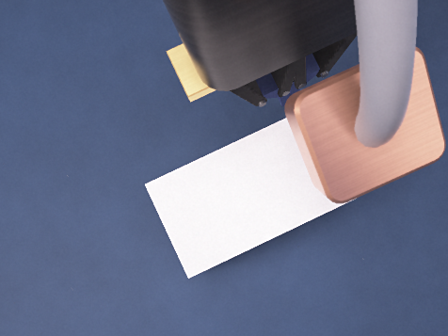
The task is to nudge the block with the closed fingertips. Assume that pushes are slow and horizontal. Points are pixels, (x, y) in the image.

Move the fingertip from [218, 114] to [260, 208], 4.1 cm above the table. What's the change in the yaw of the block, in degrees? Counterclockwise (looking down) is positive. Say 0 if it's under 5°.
0
